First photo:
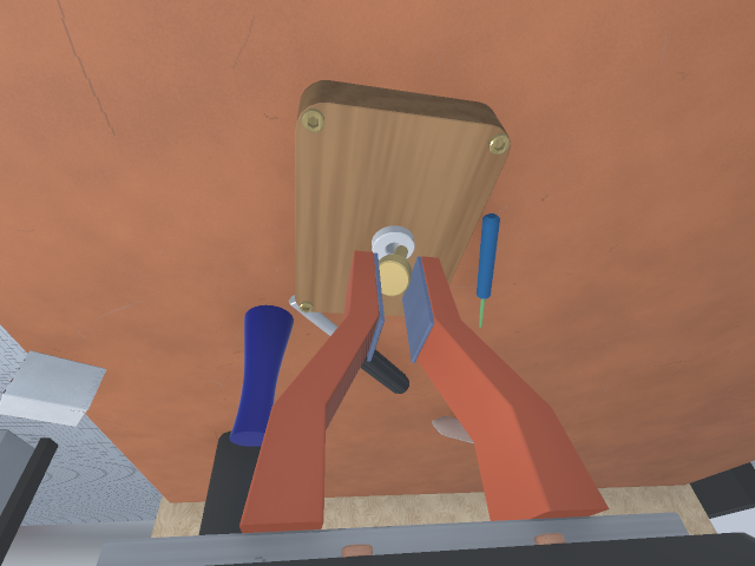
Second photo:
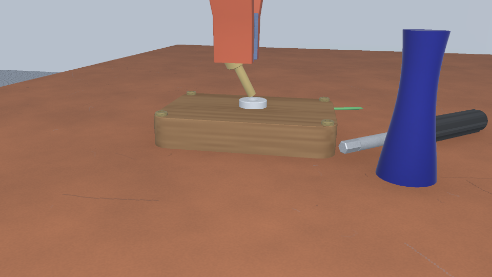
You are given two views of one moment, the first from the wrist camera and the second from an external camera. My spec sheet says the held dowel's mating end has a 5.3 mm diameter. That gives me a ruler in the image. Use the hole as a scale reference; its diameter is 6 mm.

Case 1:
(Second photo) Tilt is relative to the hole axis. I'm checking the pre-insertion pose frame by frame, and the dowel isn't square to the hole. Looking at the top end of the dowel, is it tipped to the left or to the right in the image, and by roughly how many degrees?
To the left, about 25°

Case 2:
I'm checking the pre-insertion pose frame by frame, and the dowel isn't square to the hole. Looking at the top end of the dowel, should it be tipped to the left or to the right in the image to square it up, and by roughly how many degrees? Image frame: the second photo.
To the right, about 25°

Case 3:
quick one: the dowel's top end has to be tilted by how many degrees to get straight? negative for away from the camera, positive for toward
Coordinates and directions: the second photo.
-16°

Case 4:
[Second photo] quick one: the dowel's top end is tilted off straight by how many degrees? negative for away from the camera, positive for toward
+16°

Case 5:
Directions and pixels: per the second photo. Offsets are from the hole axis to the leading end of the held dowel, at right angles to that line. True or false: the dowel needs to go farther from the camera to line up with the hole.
False

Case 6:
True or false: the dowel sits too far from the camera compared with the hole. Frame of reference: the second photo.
True
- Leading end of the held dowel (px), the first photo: (401, 251)
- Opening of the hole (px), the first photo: (393, 249)
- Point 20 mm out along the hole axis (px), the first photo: (398, 285)
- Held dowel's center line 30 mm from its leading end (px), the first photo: (390, 278)
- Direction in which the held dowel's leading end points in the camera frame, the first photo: [0.18, -0.37, 0.91]
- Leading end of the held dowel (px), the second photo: (251, 94)
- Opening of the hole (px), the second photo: (252, 99)
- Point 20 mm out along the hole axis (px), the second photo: (253, 67)
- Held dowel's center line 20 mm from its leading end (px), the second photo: (238, 67)
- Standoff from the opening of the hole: 2 mm
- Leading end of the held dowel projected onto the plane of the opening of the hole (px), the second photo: (251, 98)
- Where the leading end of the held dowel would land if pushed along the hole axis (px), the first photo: (400, 247)

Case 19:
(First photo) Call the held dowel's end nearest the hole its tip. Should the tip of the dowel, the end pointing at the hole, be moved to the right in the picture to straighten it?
No

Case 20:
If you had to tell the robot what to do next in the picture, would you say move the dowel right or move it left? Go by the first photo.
I'd say move it left.

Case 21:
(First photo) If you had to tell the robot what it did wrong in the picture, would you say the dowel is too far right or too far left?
I'd say it's too far right.
